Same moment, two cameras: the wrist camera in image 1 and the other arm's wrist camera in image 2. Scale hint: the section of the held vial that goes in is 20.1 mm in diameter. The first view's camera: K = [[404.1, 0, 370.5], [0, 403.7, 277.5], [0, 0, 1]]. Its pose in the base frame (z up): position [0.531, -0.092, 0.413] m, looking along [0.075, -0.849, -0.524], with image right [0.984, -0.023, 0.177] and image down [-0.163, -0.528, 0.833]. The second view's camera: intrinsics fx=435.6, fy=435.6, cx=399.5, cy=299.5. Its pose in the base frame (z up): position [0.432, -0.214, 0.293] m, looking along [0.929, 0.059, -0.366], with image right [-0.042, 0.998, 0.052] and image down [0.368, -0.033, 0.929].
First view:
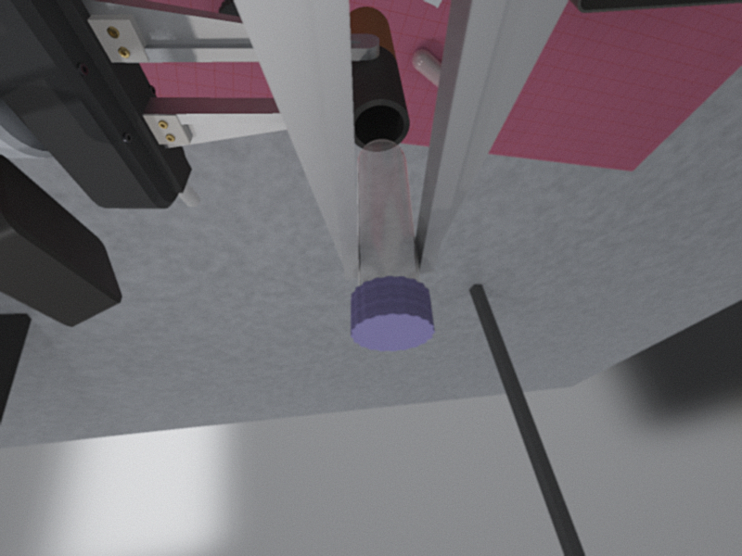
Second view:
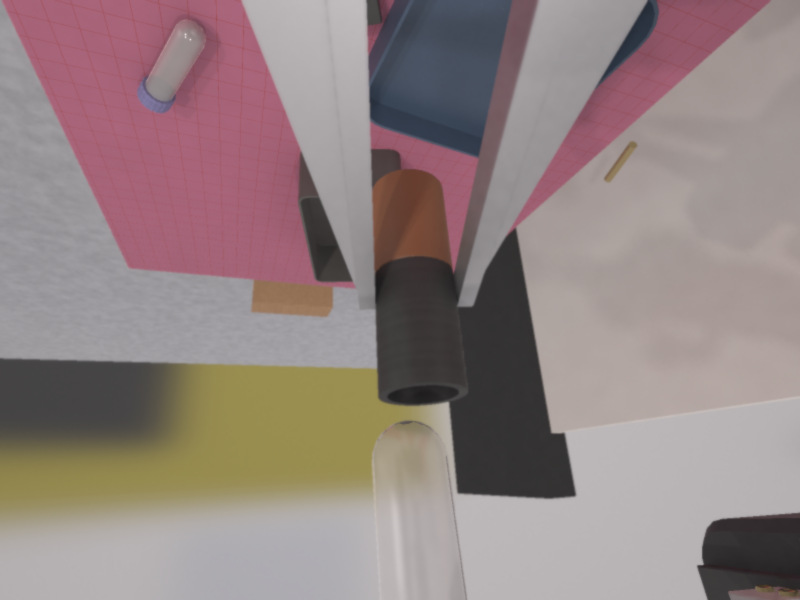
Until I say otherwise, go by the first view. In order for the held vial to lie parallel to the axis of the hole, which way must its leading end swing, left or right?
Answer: left
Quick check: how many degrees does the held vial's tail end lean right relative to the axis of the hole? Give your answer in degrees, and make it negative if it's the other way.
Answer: -3
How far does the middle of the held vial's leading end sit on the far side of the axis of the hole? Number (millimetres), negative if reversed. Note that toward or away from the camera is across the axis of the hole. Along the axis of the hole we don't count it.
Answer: 5.3
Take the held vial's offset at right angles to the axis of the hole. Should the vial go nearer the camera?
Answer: Yes
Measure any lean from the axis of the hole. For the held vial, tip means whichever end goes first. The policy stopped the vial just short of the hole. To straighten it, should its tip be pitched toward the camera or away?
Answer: Its tip should be pitched toward the camera.
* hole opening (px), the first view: [379, 127]
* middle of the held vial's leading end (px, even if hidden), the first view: [380, 149]
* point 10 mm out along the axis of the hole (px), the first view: [381, 143]
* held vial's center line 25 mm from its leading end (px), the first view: [383, 192]
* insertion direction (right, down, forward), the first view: [-0.09, -0.85, 0.53]
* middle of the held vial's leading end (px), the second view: [405, 422]
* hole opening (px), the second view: [423, 395]
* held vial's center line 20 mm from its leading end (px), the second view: [414, 501]
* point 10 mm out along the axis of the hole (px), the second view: [425, 431]
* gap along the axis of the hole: 7.4 mm
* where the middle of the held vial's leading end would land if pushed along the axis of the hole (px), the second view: [404, 395]
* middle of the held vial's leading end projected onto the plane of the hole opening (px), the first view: [378, 137]
